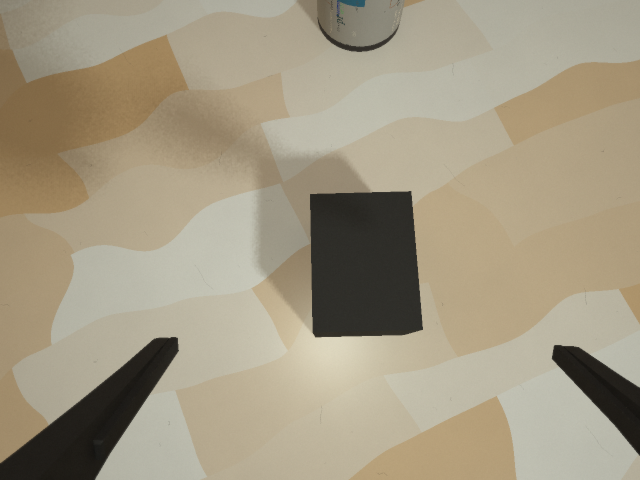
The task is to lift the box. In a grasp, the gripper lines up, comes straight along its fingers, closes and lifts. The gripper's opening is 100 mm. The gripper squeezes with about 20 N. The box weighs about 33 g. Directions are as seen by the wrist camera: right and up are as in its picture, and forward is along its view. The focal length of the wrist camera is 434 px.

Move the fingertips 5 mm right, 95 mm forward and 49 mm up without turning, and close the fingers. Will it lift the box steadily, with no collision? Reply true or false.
true

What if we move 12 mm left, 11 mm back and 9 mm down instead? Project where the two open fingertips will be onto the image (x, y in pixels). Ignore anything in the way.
(114, 389) and (525, 399)

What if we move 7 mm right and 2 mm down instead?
(203, 349) and (576, 357)

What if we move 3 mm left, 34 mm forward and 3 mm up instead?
(202, 313) and (491, 318)

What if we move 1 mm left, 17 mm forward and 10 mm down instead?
(194, 362) and (519, 369)

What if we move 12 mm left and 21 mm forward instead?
(161, 328) and (478, 334)

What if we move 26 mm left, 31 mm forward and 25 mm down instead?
(133, 393) and (425, 400)

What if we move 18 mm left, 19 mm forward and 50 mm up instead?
(141, 169) and (460, 173)
